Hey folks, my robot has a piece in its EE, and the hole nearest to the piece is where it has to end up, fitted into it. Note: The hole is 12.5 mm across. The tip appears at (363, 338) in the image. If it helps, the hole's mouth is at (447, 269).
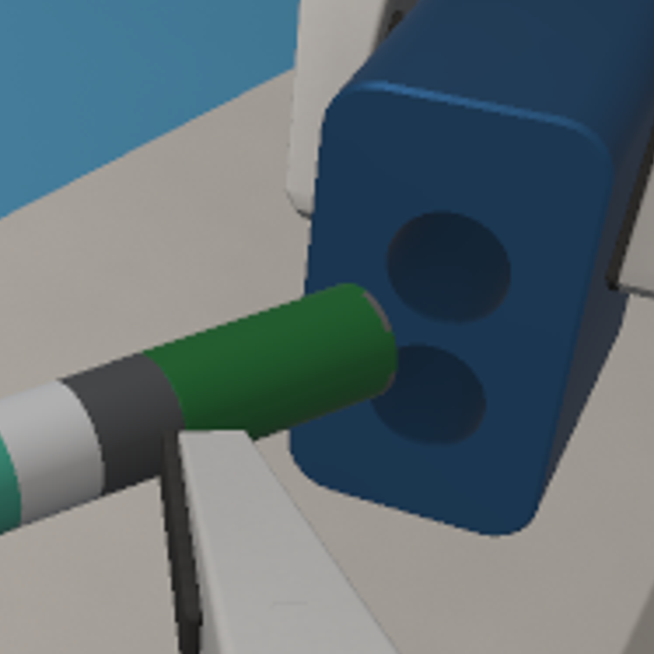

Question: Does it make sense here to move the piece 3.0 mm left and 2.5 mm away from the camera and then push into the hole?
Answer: No. That move goes the wrong way. Swing the piece's tail end 31° right and 15° towards the camera, pivoting on its tip. Move the piece 3.0 mm right and 2.5 mm away from the camera. Then slide it straight in.
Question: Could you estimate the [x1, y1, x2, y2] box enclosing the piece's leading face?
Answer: [329, 284, 399, 392]
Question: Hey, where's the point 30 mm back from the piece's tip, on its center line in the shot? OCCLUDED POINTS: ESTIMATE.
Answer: (69, 442)
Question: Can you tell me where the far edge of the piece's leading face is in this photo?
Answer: (348, 374)
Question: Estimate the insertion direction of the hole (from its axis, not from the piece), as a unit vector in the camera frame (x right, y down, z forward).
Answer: [0.47, -0.56, 0.68]
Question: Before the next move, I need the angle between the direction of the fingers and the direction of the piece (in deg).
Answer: 63°
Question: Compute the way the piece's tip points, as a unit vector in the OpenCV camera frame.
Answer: [0.88, -0.32, 0.34]
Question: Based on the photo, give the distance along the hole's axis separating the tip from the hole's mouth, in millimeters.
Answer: 20.9 mm
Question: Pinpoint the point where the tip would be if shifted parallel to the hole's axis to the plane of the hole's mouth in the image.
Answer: (433, 234)
